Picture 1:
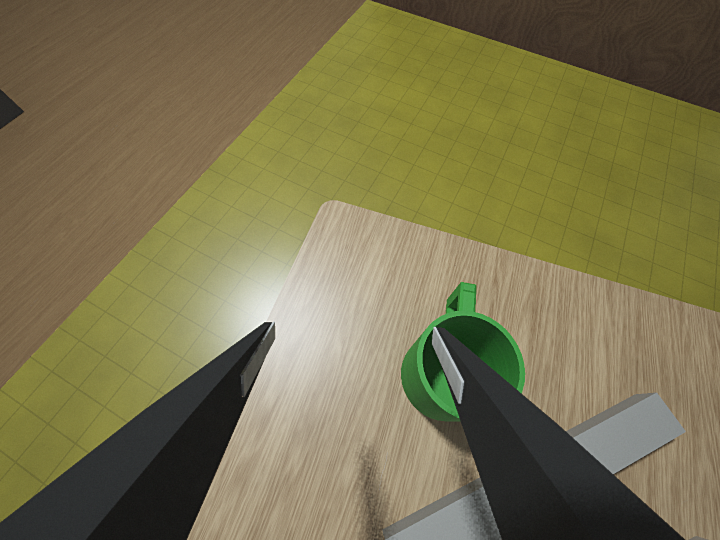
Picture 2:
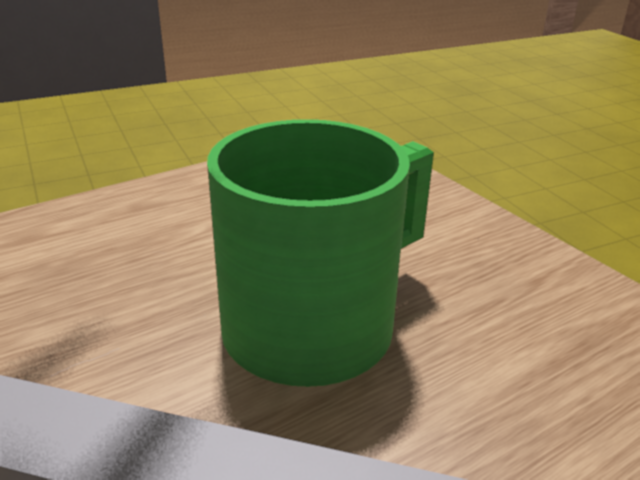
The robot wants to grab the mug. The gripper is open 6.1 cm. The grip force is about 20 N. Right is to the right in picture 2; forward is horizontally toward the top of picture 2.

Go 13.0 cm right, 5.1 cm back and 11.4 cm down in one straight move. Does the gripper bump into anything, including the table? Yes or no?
Yes
